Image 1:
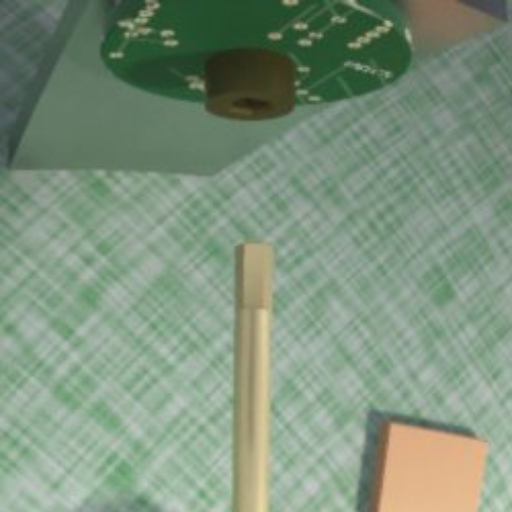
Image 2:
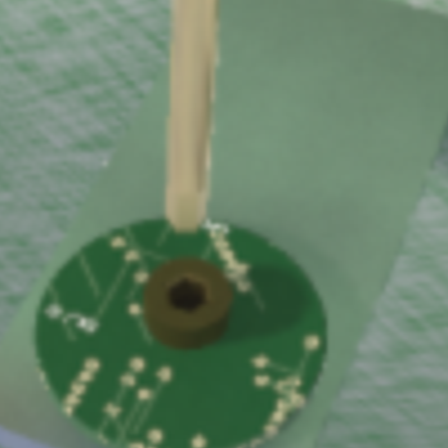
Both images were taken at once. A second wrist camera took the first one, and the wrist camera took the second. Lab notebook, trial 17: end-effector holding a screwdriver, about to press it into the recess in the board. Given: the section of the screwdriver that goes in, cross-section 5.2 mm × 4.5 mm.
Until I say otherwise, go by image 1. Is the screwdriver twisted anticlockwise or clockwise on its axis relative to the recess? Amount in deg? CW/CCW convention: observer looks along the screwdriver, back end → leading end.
Anticlockwise, 24 degrees
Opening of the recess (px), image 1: (249, 106)
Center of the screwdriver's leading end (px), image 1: (254, 243)
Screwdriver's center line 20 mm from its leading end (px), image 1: (252, 379)
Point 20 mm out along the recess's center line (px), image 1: (248, 232)
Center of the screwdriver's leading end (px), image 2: (185, 217)
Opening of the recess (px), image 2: (188, 292)
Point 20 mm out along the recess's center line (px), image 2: (191, 225)
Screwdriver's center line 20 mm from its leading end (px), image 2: (189, 137)
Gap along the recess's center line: 21.7 mm
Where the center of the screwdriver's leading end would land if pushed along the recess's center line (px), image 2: (183, 291)
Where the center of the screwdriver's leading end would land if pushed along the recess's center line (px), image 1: (254, 107)
